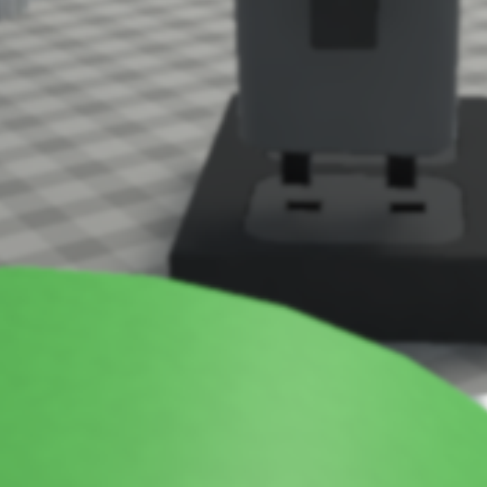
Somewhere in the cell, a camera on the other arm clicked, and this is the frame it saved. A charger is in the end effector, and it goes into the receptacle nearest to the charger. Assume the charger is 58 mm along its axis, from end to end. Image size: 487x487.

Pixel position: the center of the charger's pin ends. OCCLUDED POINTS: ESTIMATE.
(348, 183)
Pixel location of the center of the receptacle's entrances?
(355, 206)
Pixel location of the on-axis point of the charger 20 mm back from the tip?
(348, 104)
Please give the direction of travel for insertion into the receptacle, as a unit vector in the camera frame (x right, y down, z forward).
[0.01, 0.98, 0.19]
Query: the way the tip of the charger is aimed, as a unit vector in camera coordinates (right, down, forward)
[0.02, 0.90, 0.43]
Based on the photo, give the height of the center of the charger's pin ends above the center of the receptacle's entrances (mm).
5.3
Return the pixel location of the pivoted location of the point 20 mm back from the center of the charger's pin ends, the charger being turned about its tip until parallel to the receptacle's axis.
(348, 92)
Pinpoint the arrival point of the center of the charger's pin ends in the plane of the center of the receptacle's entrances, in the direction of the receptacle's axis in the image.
(348, 206)
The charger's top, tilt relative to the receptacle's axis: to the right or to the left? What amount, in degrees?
0.1° right
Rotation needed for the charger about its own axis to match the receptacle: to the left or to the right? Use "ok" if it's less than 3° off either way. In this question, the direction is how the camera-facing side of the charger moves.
ok
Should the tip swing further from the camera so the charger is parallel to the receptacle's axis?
no
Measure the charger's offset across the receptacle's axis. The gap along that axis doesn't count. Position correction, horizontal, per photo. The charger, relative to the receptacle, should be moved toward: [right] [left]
Right
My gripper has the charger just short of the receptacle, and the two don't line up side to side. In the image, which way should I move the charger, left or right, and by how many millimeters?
Right, 1.4 mm
